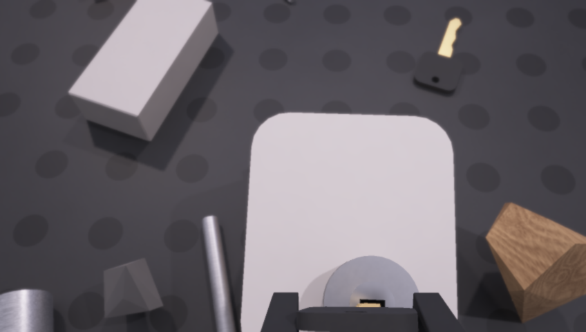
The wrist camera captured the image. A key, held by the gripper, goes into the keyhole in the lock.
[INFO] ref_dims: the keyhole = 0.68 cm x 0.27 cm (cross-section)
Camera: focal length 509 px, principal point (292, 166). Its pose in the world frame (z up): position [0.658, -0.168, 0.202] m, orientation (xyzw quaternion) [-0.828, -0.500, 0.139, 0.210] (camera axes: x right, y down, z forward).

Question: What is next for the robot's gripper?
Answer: Swing the key's back end 9° right, pivoting on its leading end. Turn it 2° clockwise, as seen from its back end. Move the key 2 mm right. Then guide it straight in.
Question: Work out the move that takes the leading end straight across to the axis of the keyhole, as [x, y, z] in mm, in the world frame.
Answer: [0.3, 1.6, 0.2]
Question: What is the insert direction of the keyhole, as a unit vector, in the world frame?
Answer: [-0.25, 0.15, -0.96]
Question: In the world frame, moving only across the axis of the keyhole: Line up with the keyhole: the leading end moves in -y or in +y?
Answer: +y
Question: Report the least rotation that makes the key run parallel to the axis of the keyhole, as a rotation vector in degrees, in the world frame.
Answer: [-8, 4, 3]
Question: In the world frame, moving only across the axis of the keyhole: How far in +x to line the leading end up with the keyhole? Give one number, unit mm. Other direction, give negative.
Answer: 0
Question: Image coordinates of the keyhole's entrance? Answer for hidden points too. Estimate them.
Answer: (372, 304)
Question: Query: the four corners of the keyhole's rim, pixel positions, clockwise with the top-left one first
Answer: (359, 298), (385, 300), (385, 310), (359, 309)
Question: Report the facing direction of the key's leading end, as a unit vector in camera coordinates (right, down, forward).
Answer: [0.19, 0.21, 0.96]
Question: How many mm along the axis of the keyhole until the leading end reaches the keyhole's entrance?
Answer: Unclear from nearly end-on: probably 0 to 7 mm. A look from the side would settle it.
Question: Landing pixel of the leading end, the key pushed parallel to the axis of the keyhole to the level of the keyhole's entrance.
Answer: (366, 306)
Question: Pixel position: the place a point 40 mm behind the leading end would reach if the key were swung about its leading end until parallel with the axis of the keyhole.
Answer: (392, 319)
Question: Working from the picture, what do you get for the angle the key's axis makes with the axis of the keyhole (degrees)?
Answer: 9°
